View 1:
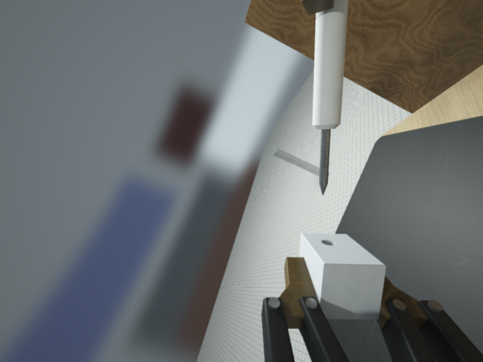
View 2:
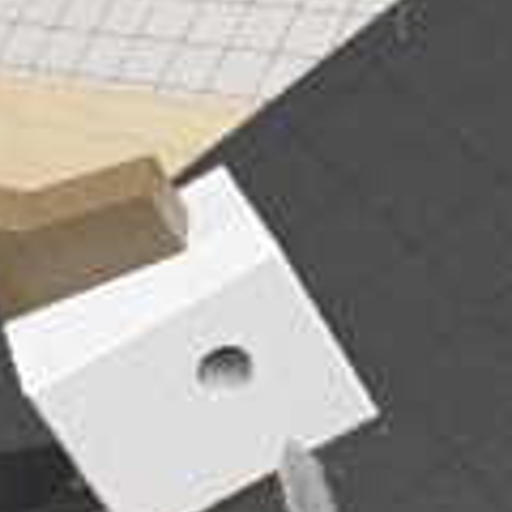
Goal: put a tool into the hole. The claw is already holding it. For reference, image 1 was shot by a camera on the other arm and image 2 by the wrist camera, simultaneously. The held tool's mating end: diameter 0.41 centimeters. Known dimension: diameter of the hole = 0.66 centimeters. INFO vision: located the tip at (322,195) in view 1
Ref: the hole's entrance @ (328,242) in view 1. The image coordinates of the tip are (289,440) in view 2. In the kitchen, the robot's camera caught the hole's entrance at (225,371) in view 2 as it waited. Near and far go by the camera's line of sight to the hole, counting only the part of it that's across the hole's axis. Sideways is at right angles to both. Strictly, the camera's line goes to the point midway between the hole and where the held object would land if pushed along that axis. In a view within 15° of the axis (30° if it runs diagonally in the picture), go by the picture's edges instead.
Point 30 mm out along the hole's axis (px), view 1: (333,183)
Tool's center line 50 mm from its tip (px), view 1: (327,87)
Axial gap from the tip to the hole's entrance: 23.8 mm
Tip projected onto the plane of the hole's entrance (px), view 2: (230,335)
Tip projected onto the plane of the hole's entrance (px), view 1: (318,240)
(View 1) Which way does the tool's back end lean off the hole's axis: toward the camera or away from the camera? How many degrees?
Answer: Toward, 6.8°
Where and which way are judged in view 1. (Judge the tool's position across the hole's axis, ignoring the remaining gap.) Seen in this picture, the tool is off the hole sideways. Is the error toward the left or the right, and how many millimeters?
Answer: Toward the left, 4.5 mm
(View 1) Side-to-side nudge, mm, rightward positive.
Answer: 4.5 mm
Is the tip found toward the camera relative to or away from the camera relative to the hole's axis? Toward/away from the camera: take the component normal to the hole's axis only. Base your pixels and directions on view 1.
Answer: Away
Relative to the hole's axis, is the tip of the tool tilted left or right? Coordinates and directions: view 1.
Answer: Right
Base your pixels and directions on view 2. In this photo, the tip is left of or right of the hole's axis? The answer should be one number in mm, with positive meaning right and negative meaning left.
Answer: 2.3
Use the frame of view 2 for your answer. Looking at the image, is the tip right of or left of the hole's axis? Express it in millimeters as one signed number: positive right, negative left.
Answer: 2.3
